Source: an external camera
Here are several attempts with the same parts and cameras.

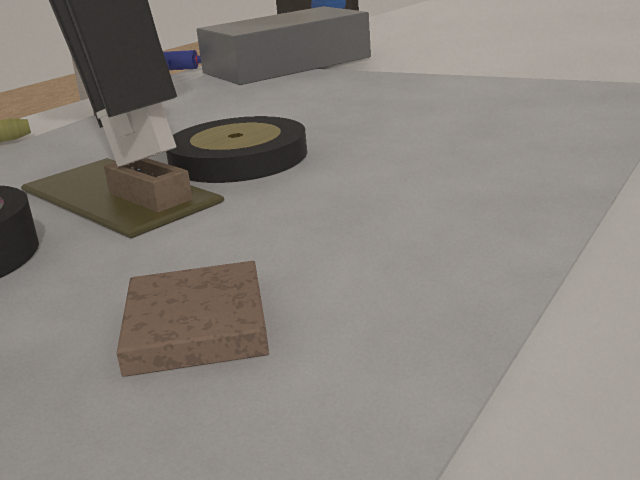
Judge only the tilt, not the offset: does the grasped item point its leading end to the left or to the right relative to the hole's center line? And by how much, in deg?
Right, 9.2 degrees
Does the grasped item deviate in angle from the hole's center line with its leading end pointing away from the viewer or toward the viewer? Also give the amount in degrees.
Toward, 18.0 degrees
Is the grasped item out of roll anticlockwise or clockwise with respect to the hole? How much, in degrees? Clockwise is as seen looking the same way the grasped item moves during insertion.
Anticlockwise, 10.7 degrees
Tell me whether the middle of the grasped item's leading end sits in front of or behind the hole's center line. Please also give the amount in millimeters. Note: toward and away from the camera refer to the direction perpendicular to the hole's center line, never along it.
In front, 3 mm
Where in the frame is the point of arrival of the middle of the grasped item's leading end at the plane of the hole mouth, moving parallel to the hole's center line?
(149, 169)

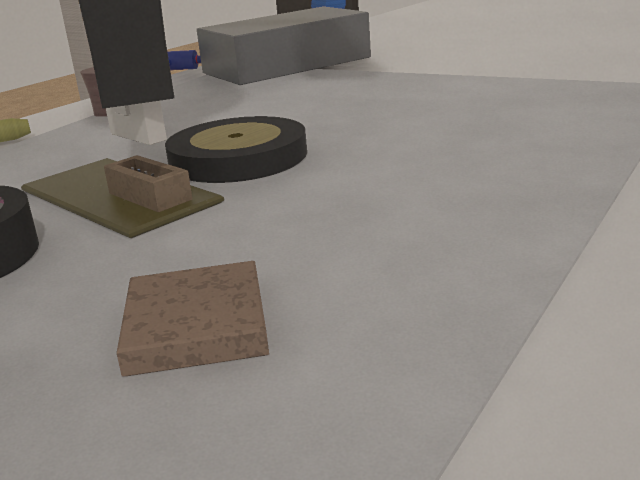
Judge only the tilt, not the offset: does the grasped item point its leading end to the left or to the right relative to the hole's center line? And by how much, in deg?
0.0 degrees
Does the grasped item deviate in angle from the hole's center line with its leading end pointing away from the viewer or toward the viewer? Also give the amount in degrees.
Away, 0.2 degrees
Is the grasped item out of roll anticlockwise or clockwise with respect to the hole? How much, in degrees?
0.0 degrees
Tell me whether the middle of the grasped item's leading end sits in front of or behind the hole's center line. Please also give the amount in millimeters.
0 mm
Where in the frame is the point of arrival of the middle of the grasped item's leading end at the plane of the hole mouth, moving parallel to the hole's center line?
(144, 167)

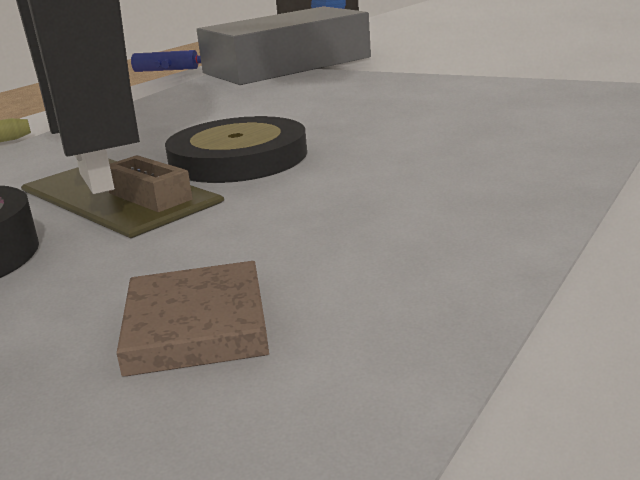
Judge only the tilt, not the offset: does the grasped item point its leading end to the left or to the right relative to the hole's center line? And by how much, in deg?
Right, 0.1 degrees
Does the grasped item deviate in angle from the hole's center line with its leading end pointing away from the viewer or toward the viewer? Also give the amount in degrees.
Toward, 0.2 degrees
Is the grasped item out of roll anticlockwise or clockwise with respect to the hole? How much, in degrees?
Clockwise, 19.1 degrees
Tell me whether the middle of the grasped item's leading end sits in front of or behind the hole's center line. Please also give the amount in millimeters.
In front, 8 mm
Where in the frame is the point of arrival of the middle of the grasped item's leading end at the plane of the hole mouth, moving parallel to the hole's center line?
(97, 183)

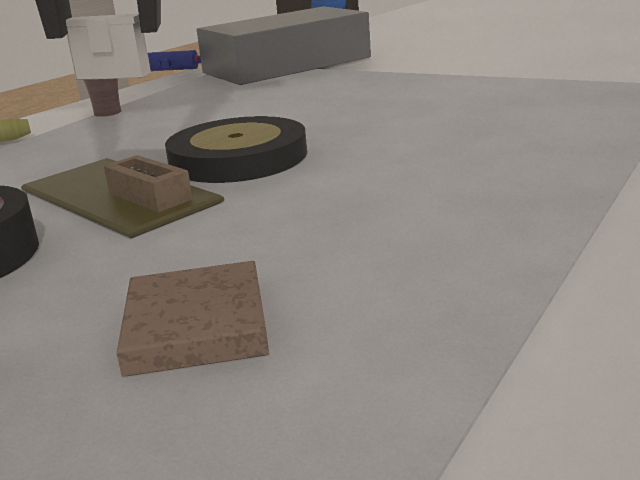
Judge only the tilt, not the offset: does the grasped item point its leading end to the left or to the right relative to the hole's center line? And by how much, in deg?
0.0 degrees
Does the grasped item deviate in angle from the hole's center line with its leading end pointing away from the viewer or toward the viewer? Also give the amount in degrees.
0.0 degrees
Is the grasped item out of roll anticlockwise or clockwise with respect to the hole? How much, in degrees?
Anticlockwise, 32.0 degrees
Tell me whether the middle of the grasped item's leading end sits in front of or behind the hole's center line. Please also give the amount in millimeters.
Behind, 12 mm
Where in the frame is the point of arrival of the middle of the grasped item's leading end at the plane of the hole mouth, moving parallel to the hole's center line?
(130, 159)

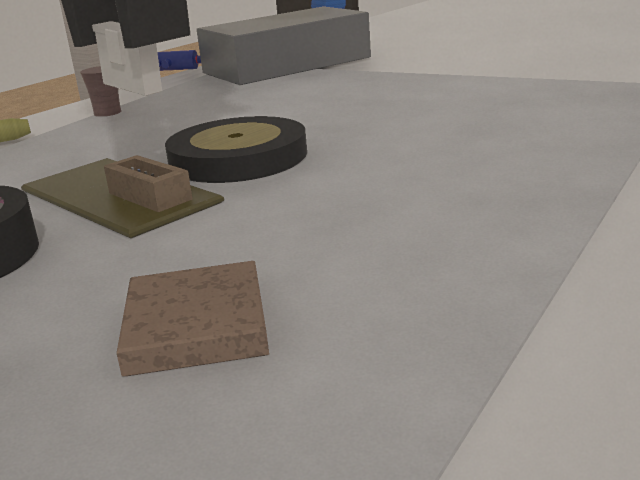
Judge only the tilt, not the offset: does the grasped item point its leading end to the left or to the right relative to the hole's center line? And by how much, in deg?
Left, 2.0 degrees
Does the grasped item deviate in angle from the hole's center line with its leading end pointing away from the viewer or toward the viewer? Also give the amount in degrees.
Away, 3.3 degrees
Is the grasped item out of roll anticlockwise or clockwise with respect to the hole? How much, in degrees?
Anticlockwise, 1.9 degrees
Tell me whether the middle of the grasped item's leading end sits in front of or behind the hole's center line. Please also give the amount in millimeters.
Behind, 4 mm
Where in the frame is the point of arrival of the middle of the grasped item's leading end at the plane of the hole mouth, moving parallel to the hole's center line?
(146, 164)

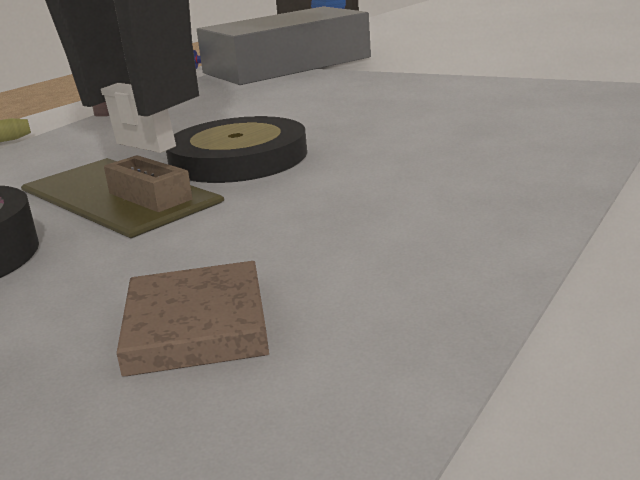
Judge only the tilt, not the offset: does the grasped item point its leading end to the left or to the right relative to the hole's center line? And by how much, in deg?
Right, 3.1 degrees
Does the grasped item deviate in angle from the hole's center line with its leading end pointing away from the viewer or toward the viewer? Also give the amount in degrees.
Away, 1.7 degrees
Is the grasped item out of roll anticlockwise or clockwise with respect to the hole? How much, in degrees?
Anticlockwise, 4.9 degrees
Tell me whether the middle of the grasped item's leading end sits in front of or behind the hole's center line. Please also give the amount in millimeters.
Behind, 1 mm
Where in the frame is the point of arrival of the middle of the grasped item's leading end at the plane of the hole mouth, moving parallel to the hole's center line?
(149, 165)

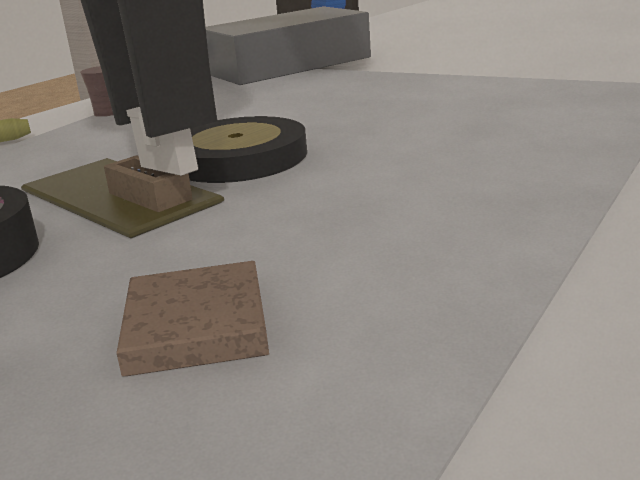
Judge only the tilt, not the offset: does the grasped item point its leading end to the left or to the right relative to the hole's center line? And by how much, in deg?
Right, 2.2 degrees
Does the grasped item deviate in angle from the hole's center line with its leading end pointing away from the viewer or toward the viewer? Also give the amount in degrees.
Toward, 3.6 degrees
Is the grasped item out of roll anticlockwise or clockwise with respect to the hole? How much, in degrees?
Clockwise, 0.7 degrees
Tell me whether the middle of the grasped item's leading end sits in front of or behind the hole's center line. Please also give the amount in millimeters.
In front, 11 mm
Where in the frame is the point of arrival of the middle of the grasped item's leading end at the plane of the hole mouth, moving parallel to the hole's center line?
(170, 174)
